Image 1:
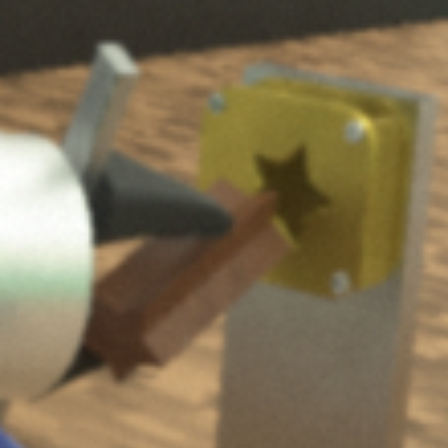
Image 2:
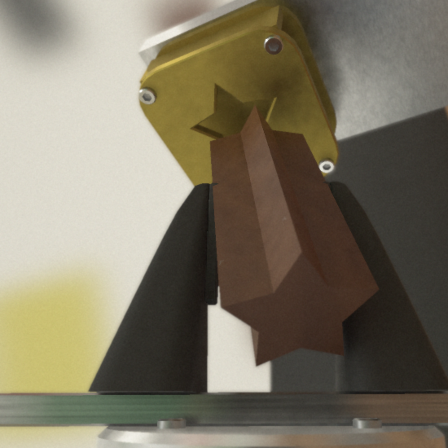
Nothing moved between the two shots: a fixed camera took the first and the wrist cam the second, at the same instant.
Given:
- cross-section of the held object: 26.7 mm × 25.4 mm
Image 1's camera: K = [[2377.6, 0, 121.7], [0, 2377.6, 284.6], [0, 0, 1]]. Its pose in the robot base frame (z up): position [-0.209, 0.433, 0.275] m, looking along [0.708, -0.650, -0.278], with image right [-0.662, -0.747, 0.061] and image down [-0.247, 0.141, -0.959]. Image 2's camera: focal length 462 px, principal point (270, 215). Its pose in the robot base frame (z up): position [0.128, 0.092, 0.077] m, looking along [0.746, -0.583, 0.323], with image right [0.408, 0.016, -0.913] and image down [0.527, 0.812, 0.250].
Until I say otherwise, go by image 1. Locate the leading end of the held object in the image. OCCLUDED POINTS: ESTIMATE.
(248, 221)
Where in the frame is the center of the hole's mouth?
(285, 193)
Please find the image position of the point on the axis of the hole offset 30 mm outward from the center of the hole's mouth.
(222, 212)
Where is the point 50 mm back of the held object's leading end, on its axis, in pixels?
(151, 307)
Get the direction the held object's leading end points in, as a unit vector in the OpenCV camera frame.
[0.52, -0.45, 0.73]
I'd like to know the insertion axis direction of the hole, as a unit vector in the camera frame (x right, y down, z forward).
[0.60, -0.19, 0.78]
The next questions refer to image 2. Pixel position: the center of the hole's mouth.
(238, 126)
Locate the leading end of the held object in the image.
(257, 151)
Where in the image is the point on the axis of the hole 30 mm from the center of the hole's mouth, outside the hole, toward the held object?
(225, 188)
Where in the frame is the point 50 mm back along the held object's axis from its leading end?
(285, 257)
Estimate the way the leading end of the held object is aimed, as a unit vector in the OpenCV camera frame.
[-0.13, -0.54, 0.83]
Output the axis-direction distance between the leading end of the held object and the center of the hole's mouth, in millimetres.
12 mm
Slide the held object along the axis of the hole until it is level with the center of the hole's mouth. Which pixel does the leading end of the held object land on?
(260, 127)
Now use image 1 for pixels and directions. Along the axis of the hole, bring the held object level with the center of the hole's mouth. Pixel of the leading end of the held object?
(274, 213)
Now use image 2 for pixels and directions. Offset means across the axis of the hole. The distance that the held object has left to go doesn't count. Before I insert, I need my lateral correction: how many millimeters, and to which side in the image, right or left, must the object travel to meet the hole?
7 mm, left
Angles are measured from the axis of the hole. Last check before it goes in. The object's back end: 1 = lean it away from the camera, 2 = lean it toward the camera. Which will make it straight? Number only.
1
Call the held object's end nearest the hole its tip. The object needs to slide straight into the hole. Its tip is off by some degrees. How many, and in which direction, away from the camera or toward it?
13 degrees, away from the camera.
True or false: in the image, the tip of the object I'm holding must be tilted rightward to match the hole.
True
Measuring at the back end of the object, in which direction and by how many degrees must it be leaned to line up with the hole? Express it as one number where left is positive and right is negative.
+9°
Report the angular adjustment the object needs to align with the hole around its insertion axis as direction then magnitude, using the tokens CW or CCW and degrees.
CCW 23
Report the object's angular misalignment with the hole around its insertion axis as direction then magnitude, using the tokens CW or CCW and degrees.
CW 23
